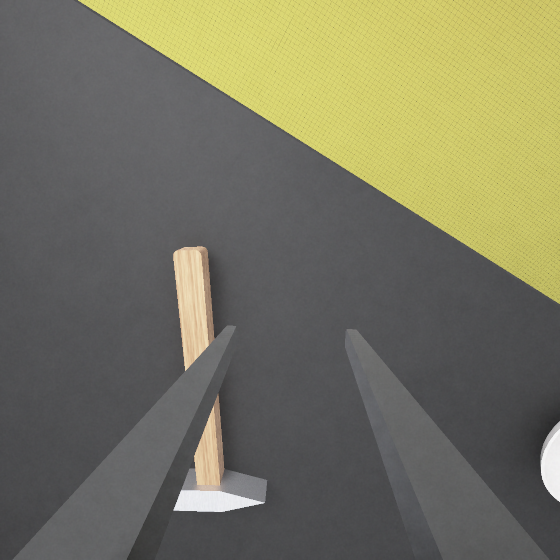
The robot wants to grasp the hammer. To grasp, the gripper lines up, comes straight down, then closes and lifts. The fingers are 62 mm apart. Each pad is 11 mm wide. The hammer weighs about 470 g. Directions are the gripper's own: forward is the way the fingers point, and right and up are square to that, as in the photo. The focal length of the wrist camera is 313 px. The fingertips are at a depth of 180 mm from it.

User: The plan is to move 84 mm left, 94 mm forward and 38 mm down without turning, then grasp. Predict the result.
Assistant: It swings in the fingers, since they grip too far from its center of mass.

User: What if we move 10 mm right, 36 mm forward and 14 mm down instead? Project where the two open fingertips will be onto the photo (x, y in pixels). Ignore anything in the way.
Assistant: (260, 331) and (349, 333)

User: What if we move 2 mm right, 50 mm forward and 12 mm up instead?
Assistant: (252, 290) and (338, 292)

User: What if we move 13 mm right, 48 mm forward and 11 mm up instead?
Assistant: (266, 292) and (353, 294)

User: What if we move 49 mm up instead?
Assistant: (235, 250) and (351, 252)

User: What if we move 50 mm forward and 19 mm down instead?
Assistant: (249, 329) and (332, 332)

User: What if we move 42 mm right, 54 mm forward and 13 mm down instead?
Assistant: (306, 321) and (390, 324)

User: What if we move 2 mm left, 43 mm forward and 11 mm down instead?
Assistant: (245, 322) and (331, 325)

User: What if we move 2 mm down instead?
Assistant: (237, 337) and (345, 340)
